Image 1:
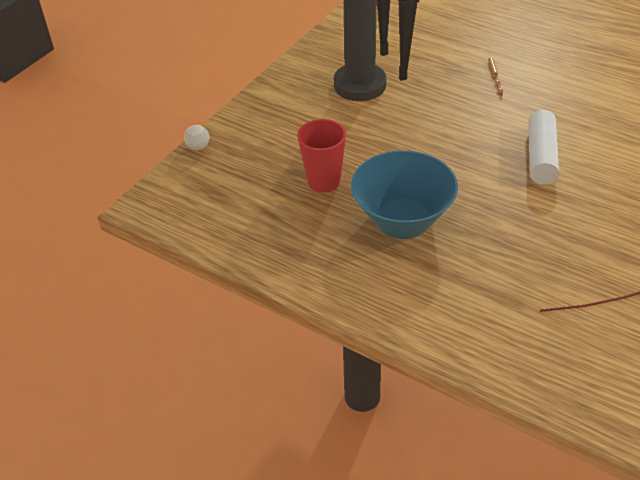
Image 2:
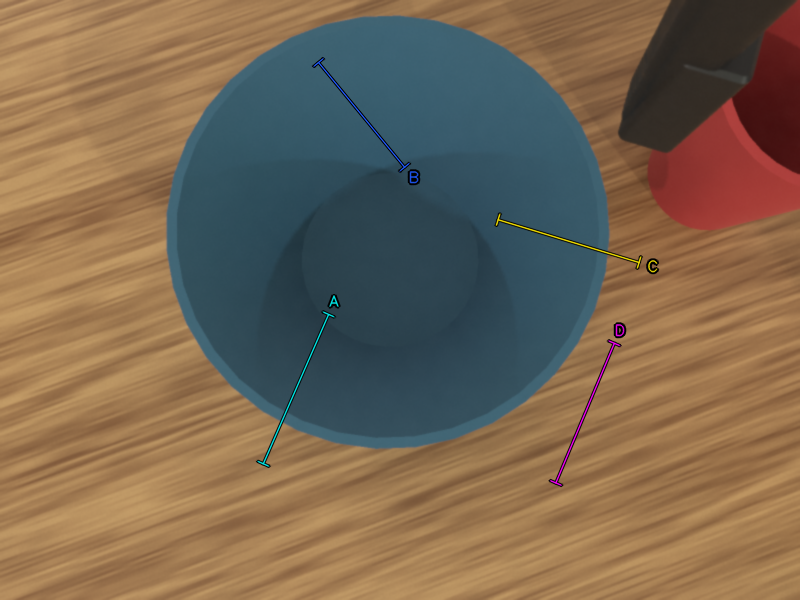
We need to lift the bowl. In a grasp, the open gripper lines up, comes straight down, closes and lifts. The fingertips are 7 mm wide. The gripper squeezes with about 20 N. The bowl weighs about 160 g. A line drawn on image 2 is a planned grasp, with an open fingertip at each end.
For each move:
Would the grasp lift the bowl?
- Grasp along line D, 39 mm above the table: No.
